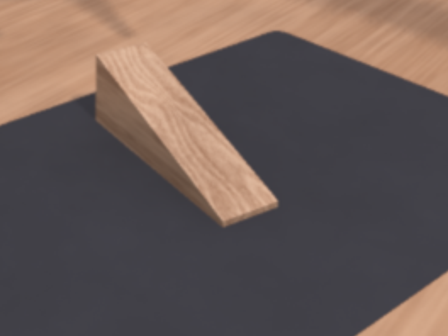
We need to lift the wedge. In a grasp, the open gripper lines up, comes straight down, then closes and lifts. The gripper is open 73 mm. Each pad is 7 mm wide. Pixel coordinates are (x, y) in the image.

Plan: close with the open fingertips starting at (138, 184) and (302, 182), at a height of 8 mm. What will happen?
It slips out of the fingers as they lift.
